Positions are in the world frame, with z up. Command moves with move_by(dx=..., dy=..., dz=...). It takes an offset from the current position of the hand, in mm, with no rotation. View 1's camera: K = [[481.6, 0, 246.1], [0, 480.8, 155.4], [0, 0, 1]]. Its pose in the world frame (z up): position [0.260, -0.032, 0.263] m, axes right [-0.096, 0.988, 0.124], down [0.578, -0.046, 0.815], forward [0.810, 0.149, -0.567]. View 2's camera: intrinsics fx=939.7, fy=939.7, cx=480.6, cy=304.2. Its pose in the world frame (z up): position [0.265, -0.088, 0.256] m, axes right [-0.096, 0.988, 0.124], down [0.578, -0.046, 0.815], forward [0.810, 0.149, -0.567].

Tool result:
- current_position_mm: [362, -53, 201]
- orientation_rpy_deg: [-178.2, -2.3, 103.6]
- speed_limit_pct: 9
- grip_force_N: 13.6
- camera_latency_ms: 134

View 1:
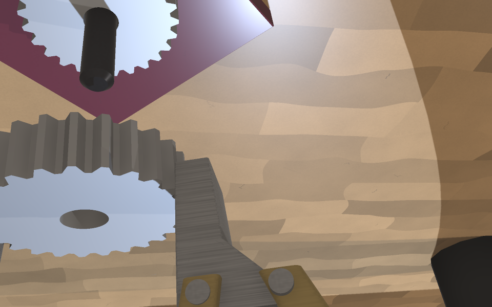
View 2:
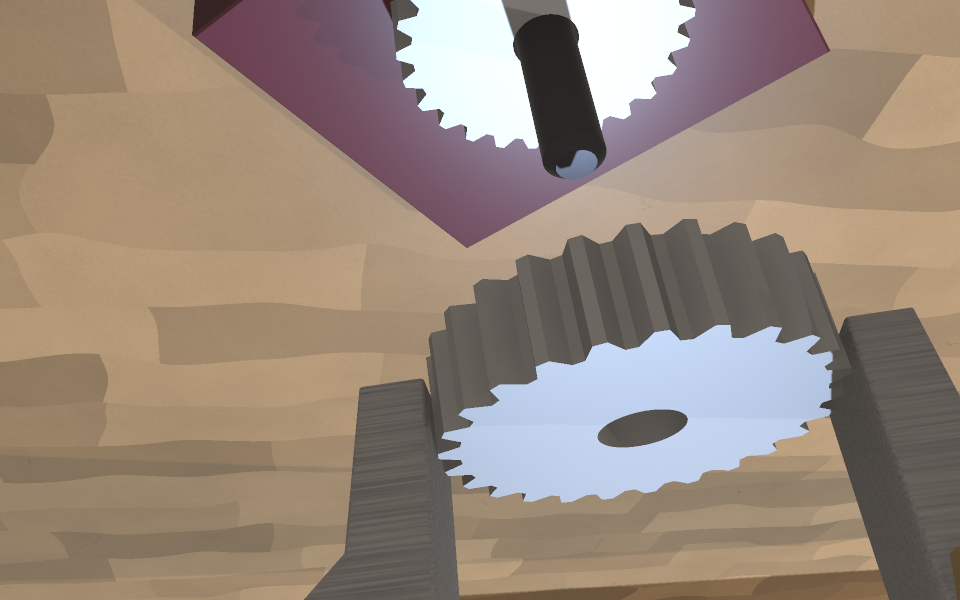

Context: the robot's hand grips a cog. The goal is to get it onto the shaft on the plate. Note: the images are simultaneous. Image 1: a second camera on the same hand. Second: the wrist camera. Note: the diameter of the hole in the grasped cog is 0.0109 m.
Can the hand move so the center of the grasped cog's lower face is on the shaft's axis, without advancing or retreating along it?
move_by(dx=2, dy=1, dz=0)
